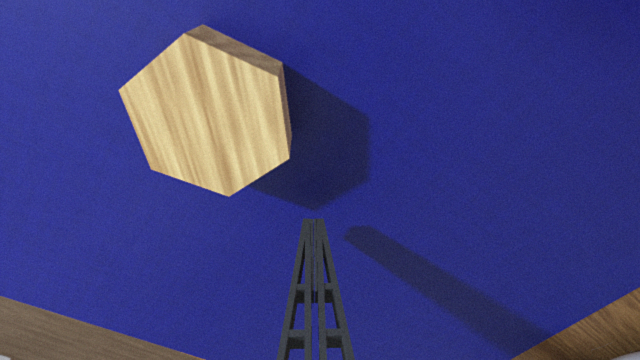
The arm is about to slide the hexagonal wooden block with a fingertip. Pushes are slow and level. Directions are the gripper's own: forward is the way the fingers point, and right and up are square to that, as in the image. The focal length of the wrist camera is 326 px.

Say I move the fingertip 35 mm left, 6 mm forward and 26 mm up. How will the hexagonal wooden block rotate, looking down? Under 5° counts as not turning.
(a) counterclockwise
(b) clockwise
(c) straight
b

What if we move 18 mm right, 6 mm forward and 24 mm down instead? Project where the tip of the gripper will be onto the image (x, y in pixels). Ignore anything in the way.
(353, 245)
